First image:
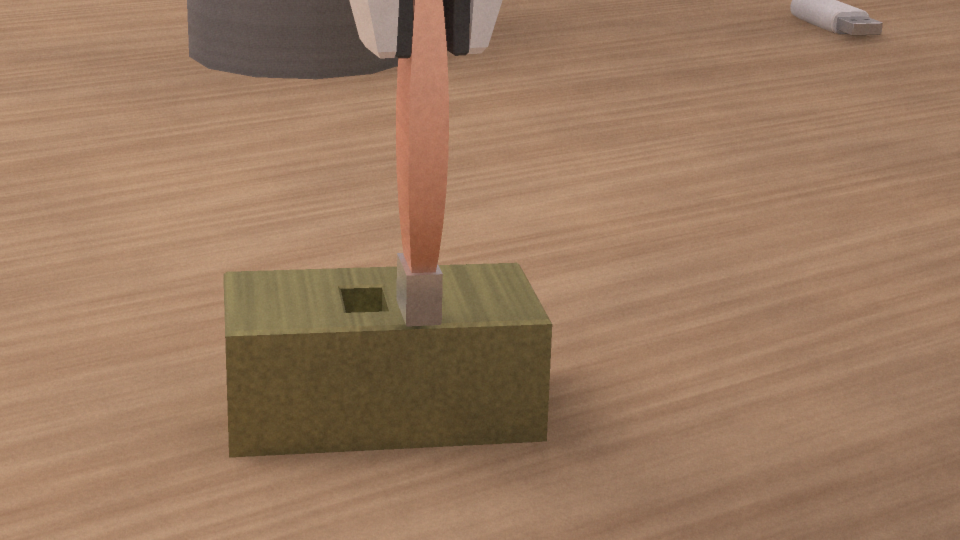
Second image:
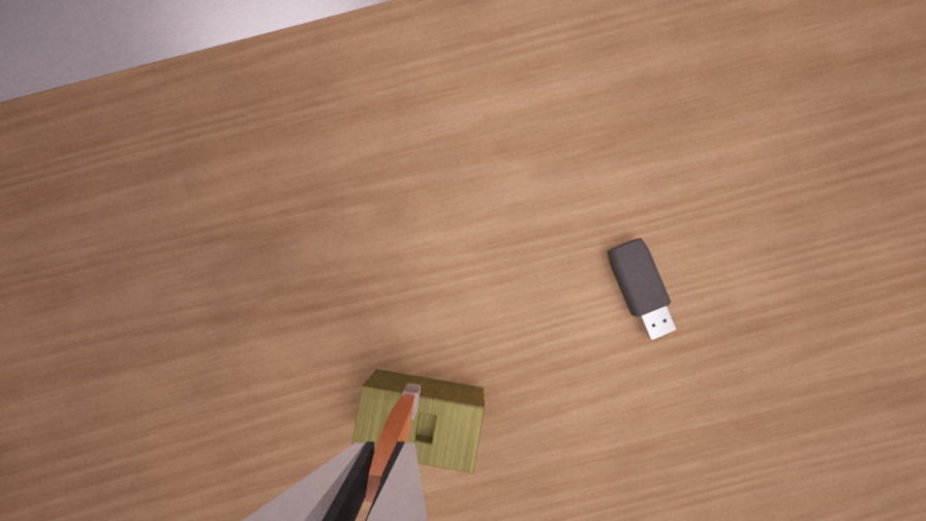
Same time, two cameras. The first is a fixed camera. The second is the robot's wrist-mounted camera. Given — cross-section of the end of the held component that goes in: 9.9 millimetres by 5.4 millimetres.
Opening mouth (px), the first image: [364, 298]
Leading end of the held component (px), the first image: [418, 314]
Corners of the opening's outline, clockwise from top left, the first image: [340, 286], [381, 284], [389, 310], [346, 311]
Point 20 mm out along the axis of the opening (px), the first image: [364, 178]
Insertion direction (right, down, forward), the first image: [-0.03, 0.94, 0.35]
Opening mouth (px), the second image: [425, 428]
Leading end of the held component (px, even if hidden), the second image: [412, 396]
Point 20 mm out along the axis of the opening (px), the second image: [417, 458]
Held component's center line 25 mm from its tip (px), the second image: [398, 428]
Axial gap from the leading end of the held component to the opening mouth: 2 mm
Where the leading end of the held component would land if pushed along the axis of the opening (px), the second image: [413, 393]
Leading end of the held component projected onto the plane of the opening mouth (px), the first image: [418, 327]

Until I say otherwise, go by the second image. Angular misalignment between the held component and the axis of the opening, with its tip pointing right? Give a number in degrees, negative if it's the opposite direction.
+0.1

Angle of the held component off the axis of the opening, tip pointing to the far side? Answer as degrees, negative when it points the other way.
-0.1

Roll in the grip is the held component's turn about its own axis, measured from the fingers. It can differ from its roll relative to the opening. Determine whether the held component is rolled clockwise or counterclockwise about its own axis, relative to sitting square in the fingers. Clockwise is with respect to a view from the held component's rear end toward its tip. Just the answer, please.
Clockwise

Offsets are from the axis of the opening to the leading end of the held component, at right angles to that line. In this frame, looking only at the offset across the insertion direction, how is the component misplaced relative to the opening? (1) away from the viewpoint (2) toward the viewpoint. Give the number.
2

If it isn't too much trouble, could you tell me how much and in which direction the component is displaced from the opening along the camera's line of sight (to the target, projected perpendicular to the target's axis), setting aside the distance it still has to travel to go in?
12 mm toward the camera

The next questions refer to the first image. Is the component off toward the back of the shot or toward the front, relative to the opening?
Toward the front

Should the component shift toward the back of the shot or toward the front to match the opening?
Toward the back
